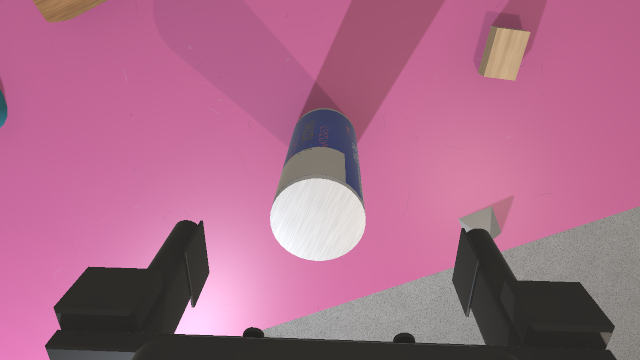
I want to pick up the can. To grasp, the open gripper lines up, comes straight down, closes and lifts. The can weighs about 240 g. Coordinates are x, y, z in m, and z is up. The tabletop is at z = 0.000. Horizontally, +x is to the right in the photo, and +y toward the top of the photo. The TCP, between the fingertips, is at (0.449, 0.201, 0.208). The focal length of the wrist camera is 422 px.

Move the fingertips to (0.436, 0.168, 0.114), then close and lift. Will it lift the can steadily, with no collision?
Yes.
